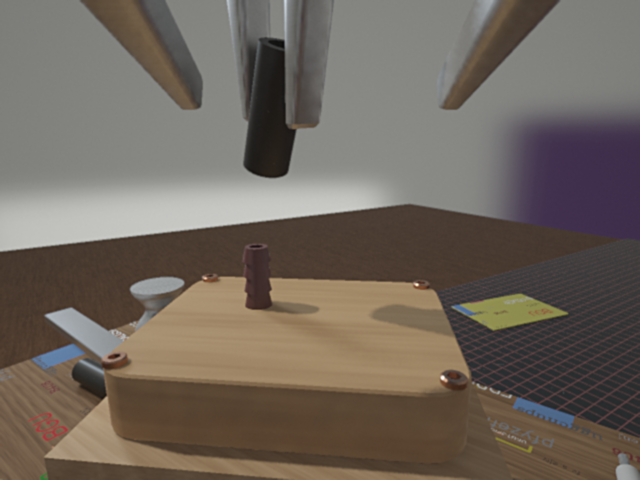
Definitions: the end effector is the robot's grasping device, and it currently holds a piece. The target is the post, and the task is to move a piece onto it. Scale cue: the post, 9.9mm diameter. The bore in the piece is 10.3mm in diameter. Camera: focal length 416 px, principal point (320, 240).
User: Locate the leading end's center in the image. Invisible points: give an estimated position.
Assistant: (265, 167)
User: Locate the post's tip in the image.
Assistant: (256, 246)
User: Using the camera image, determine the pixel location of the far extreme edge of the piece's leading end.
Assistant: (266, 157)
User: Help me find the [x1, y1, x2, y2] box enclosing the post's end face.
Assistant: [245, 243, 267, 249]
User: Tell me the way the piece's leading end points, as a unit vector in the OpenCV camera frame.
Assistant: [-0.22, 0.80, 0.56]
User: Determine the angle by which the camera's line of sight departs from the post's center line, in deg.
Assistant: 76
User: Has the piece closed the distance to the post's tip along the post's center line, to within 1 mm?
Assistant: No
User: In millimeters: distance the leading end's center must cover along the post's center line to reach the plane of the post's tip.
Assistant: 27.0 mm
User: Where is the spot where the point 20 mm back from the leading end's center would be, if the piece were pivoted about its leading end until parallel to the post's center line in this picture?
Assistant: (263, 106)
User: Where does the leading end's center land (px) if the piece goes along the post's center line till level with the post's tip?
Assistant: (268, 244)
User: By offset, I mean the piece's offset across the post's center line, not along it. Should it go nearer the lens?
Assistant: Yes
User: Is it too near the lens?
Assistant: No
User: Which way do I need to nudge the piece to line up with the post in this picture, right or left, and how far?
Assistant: Left, 4.4 mm
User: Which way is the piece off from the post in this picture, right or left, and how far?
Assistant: Right, 4.4 mm
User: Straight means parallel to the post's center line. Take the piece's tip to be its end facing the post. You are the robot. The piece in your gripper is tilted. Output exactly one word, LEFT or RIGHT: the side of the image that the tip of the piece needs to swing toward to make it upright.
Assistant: RIGHT
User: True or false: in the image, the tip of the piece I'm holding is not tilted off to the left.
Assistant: False
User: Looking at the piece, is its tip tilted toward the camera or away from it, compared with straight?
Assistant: away
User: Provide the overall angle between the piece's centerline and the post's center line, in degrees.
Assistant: 25
